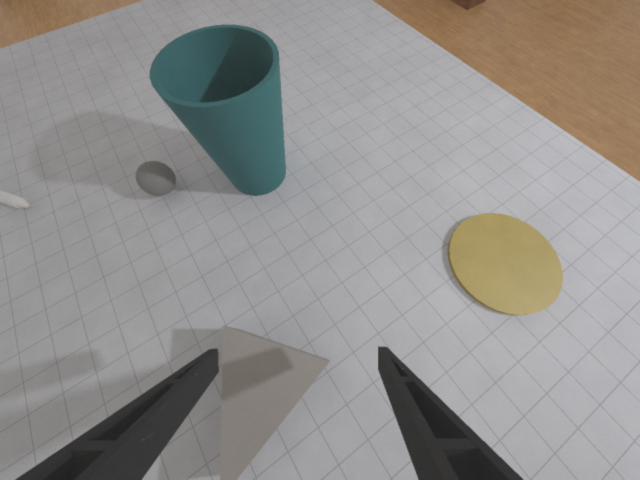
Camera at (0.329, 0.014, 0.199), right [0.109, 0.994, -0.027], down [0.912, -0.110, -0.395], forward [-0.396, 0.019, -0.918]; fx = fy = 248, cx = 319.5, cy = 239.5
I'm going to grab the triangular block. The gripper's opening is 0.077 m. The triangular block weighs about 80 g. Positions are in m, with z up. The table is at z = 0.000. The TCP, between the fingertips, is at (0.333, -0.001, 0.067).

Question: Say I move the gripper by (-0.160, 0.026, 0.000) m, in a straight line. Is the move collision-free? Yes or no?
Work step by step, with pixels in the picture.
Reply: Path of the gripper's tip: (297, 359) to (316, 116)
Height above the table: 0.067 m to 0.067 m
After 0.130 m, a finger hits the cup at (252, 143).
Answer: No

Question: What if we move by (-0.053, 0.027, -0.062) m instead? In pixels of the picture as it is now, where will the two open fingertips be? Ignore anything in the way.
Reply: (286, 279) and (383, 277)

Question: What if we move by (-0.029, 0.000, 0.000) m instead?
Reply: (221, 300) and (367, 298)

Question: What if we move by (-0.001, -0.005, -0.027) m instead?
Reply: (229, 356) and (360, 354)

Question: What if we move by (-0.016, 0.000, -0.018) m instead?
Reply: (232, 328) and (366, 326)

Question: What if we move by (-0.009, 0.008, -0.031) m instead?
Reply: (251, 340) and (377, 339)

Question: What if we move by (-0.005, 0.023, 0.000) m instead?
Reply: (264, 343) and (421, 341)

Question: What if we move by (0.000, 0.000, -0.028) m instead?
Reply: (237, 357) and (369, 356)

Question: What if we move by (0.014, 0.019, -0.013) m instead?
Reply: (264, 384) and (415, 382)
